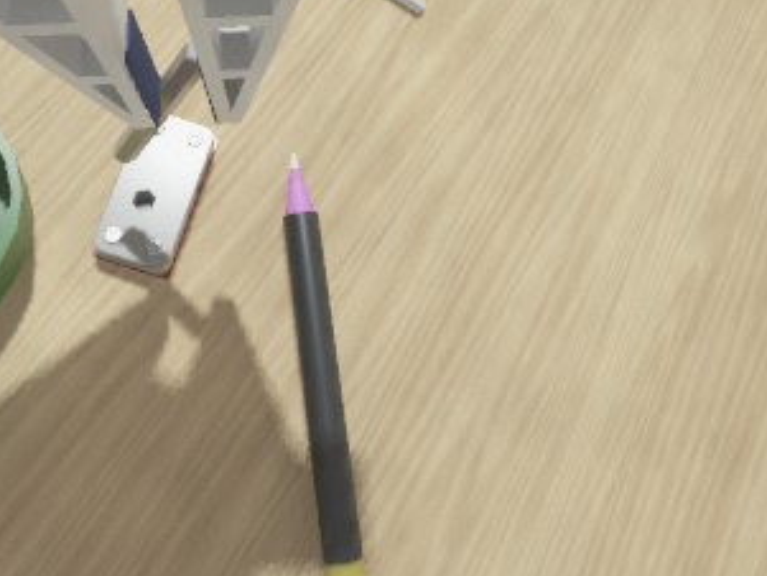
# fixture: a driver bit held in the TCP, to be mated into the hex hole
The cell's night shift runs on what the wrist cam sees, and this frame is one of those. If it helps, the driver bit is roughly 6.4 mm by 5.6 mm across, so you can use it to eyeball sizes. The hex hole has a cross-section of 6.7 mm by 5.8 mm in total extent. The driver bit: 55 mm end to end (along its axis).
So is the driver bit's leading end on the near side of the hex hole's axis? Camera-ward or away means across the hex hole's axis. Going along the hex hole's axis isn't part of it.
no
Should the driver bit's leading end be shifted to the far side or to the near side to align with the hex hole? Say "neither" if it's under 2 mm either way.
near side
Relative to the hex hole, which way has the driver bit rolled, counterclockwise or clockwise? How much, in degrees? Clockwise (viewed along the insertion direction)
Can't tell exactly from this view: probably between 14 degrees counterclockwise and 43 degrees counterclockwise. A closer look or another angle would help.
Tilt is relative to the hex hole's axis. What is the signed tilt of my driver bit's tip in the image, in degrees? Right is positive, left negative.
-20°
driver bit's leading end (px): [124, 153]
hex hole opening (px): [144, 200]
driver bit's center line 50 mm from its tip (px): [191, 63]
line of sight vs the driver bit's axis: 27 degrees
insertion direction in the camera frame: [-0.20, 0.34, 0.92]
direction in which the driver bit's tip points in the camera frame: [-0.51, 0.39, 0.77]
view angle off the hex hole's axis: 16 degrees
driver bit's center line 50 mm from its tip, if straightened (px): [102, 70]
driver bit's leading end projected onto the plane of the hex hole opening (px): [134, 190]
